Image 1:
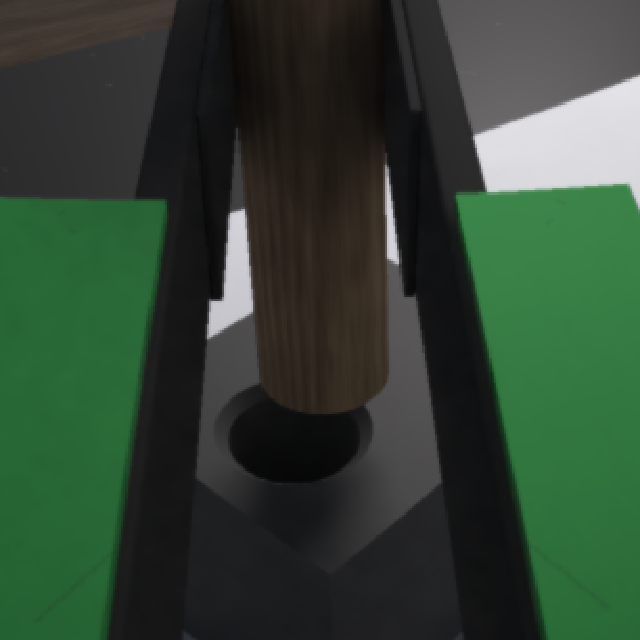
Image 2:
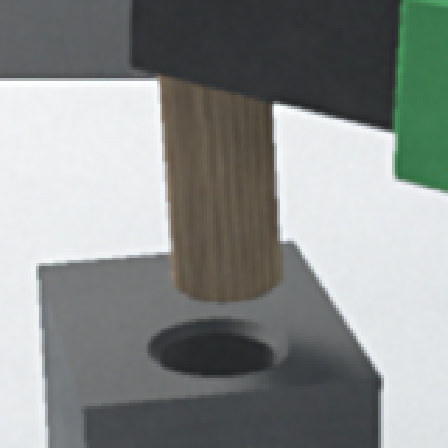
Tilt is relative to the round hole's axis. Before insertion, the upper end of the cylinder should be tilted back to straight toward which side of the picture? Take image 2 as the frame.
Right
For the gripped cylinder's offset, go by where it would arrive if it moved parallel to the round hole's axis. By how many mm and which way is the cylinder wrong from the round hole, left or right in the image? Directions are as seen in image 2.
1.9 mm right
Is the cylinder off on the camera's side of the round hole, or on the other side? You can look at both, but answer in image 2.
the other side
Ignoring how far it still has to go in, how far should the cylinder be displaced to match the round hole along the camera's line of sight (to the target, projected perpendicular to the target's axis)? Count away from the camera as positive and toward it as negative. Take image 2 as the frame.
-4.4 mm
